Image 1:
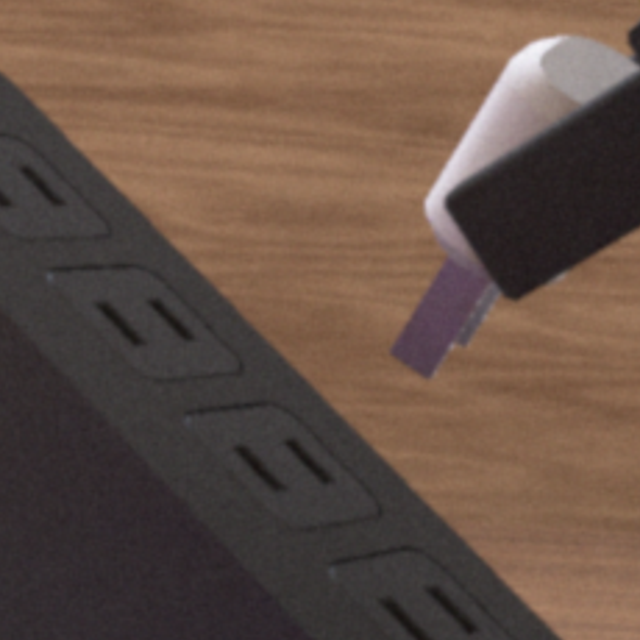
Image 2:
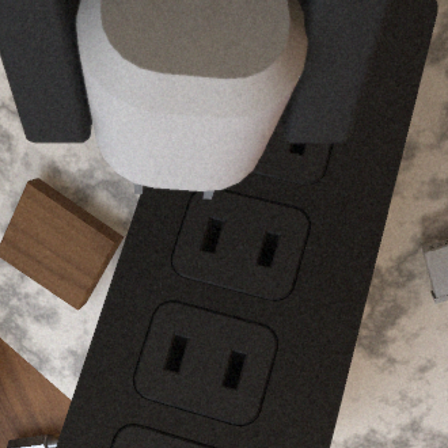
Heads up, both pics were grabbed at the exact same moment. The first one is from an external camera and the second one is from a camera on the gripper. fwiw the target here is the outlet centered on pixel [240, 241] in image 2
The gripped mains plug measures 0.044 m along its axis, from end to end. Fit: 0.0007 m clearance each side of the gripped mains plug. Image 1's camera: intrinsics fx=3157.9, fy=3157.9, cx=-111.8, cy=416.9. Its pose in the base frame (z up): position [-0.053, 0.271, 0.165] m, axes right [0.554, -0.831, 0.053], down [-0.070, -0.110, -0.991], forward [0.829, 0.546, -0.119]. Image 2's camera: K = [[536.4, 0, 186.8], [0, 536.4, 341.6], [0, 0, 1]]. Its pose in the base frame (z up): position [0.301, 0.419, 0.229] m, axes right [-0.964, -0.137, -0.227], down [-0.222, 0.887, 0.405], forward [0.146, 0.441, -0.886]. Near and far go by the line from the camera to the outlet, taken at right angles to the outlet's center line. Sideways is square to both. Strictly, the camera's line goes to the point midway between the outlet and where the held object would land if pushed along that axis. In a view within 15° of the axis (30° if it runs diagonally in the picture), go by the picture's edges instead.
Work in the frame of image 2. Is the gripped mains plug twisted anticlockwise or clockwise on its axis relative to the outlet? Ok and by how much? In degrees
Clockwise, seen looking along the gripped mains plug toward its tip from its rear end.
anticlockwise, 14 degrees

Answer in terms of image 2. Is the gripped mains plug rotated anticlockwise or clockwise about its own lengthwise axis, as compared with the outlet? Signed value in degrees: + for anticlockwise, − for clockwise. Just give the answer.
14

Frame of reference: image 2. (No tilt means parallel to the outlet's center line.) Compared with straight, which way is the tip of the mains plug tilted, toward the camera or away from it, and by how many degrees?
Away from the camera, 6°

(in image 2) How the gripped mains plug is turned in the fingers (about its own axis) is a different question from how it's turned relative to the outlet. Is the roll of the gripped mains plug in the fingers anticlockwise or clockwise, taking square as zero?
clockwise

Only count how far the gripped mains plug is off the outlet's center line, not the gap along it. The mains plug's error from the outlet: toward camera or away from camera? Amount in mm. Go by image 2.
Away from camera, 5.3 mm.

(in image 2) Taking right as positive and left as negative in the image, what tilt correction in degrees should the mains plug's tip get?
8°
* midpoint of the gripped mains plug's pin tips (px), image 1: [427, 350]
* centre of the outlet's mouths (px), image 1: [284, 464]
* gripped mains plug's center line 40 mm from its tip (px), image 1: [582, 103]
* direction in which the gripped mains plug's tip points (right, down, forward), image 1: [-0.38, 0.74, 0.56]
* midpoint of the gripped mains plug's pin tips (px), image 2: [173, 180]
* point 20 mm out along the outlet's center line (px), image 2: [243, 200]
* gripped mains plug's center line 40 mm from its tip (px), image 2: [192, 39]
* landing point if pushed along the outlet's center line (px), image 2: [182, 224]
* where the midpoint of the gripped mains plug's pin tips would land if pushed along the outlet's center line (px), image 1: [339, 460]

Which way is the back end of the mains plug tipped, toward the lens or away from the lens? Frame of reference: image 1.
Toward the lens

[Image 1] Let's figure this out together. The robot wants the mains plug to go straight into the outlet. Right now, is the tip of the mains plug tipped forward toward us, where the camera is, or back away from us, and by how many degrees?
Back away from us, 8 degrees.
